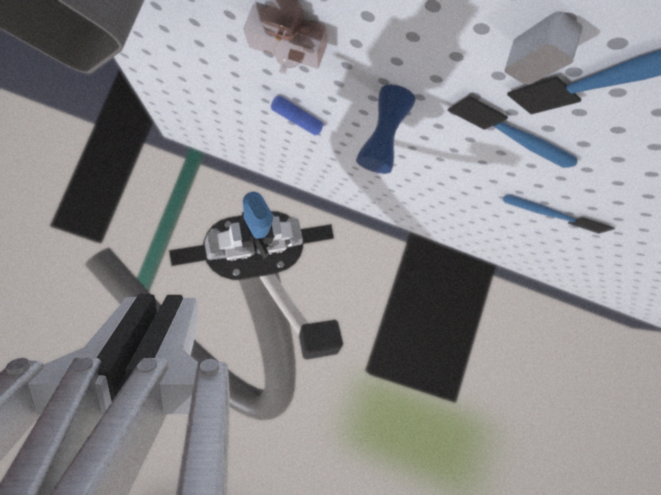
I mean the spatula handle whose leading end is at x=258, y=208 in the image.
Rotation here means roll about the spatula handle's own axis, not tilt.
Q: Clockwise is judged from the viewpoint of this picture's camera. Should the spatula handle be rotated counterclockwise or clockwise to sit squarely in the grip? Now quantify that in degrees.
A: 19.5° clockwise
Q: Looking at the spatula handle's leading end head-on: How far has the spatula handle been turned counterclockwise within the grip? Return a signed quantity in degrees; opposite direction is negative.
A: 19.5
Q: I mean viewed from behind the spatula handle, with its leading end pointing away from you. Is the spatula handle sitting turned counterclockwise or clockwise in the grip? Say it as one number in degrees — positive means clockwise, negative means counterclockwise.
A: 19.5
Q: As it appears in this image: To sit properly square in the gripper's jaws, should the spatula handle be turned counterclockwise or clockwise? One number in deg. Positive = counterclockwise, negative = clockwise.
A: -19.5
